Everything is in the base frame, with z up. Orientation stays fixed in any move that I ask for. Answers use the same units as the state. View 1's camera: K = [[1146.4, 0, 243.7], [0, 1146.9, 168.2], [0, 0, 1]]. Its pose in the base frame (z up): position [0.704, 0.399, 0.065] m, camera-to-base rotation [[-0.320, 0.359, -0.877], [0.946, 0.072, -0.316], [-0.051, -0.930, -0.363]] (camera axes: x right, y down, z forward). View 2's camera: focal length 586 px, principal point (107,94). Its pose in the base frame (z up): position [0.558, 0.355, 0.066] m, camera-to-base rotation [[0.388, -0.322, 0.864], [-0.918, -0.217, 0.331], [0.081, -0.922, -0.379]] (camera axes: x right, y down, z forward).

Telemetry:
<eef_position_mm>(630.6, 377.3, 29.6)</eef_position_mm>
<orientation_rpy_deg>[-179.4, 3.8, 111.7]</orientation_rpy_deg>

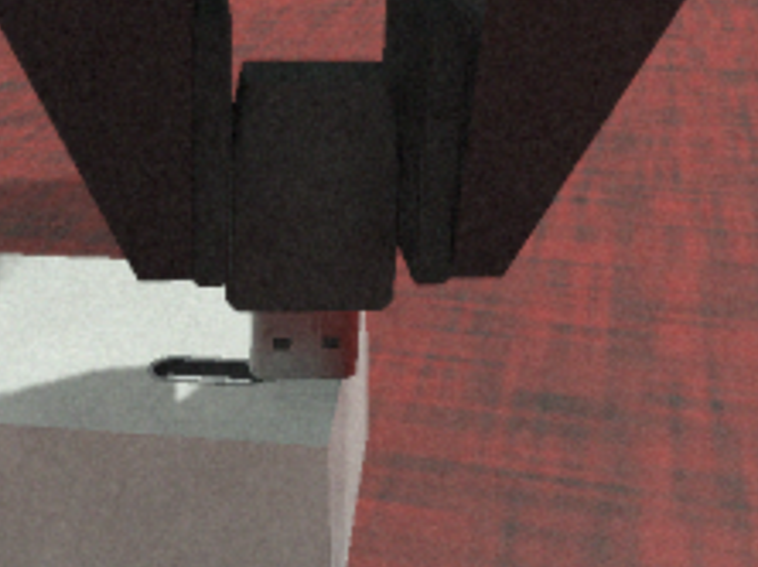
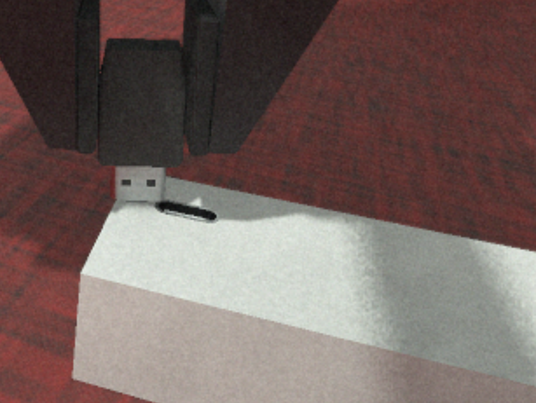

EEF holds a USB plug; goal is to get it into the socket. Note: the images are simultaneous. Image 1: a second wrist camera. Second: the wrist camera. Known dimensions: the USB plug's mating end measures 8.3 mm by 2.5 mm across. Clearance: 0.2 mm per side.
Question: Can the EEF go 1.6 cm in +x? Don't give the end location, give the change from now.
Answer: (16.0, 0.0, 0.0)

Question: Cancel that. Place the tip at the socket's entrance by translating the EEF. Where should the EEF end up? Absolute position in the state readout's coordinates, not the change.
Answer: (631.5, 369.7, 29.2)

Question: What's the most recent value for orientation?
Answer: [-179.4, 3.8, 111.7]
